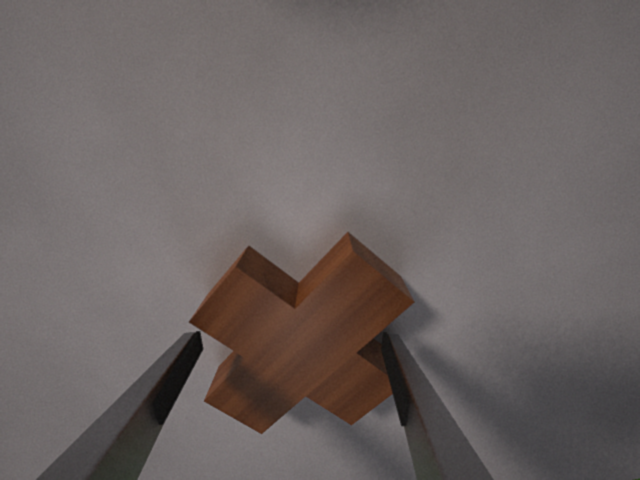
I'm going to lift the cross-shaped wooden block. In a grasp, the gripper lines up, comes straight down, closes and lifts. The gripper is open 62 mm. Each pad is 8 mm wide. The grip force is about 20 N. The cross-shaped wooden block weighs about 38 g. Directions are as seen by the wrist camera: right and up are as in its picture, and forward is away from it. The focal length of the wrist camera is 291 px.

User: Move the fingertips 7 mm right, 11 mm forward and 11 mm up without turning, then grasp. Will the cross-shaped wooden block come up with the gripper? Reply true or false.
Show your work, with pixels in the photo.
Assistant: Open fingertips: [231, 302] and [393, 303]
Their height above the table: 4 mm
Way in: a finger hits the cross-shaped wooden block at [217, 333].
Answer: false

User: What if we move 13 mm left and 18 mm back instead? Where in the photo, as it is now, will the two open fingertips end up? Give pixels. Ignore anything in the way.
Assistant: [131, 361] and [349, 362]
